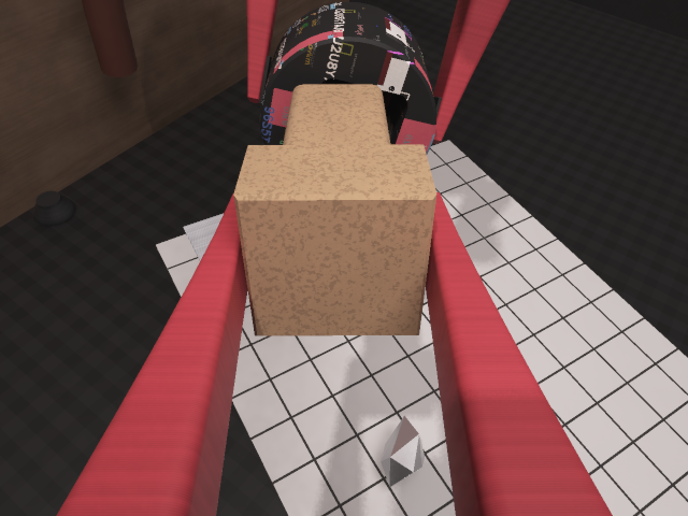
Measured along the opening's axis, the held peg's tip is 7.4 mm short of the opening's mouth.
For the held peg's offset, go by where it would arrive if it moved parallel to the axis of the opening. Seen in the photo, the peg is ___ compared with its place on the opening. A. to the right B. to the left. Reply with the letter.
B
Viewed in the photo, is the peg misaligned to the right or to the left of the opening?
Left
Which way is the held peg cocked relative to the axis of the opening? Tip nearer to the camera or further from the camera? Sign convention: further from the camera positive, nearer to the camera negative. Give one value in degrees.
3
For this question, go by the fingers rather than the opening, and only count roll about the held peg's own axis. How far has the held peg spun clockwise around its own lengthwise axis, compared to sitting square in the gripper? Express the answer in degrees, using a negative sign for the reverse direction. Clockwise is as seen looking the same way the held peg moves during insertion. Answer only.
0
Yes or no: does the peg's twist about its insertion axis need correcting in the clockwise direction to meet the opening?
Yes
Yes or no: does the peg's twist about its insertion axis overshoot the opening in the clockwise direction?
No
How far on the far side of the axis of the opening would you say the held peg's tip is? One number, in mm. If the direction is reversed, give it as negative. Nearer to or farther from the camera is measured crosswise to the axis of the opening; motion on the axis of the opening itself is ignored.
-4
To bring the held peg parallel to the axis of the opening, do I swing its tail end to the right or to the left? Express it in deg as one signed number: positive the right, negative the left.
-1
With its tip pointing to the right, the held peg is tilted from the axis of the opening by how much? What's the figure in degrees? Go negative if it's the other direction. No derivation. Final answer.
-1
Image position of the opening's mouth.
[355, 127]
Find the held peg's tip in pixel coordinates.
[337, 127]
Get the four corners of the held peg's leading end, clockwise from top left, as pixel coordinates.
[291, 84], [383, 84], [379, 166], [296, 166]
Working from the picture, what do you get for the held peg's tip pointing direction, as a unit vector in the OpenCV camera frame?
[0.00, -0.62, 0.78]
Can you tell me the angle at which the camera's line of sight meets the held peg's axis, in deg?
25°
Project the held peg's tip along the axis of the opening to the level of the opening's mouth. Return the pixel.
[338, 118]
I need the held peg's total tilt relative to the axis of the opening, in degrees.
3°
